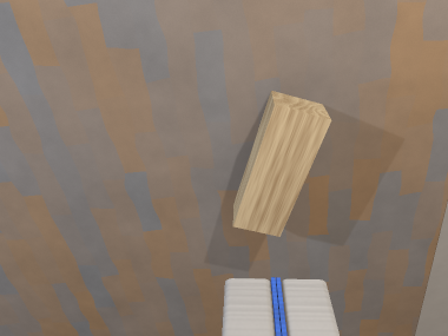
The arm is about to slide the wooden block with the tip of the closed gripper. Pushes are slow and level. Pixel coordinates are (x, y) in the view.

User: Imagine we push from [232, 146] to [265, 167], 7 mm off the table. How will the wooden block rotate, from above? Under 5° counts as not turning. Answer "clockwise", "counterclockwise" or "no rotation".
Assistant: counterclockwise
